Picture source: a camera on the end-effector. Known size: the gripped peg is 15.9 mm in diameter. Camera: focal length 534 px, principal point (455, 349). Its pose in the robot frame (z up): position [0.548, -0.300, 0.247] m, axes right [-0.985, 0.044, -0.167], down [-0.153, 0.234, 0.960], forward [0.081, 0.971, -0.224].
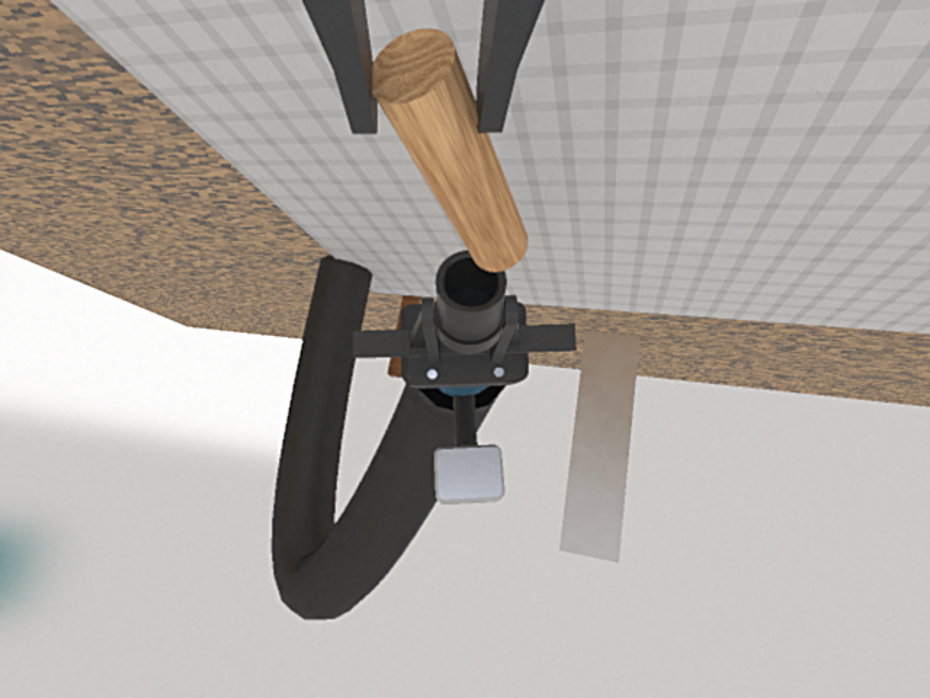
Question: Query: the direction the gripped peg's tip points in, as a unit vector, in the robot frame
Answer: [-0.29, 0.95, 0.06]
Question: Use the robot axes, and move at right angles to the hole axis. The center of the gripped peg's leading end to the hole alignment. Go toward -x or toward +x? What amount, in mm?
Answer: +x, 7.1 mm
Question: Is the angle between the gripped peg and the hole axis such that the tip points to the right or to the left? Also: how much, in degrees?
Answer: right, 18°
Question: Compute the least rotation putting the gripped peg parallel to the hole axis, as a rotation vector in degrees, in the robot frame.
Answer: [4, 2, -18]
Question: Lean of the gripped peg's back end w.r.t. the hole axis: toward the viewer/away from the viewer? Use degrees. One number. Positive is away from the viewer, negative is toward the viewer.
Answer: -3
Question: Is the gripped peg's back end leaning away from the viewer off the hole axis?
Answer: no
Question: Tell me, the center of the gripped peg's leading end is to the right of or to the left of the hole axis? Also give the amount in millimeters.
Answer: right, 7.2 mm
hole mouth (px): (471, 280)
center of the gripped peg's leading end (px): (499, 245)
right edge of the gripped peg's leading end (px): (528, 242)
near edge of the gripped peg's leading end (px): (497, 271)
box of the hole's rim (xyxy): [443, 256, 498, 305]
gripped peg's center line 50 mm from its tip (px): (433, 111)
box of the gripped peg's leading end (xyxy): [471, 219, 528, 271]
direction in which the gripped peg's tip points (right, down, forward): [0.32, 0.32, 0.89]
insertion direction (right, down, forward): [0.01, 0.36, 0.93]
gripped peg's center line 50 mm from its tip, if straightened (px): (519, 97)
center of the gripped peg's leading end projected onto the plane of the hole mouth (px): (494, 280)
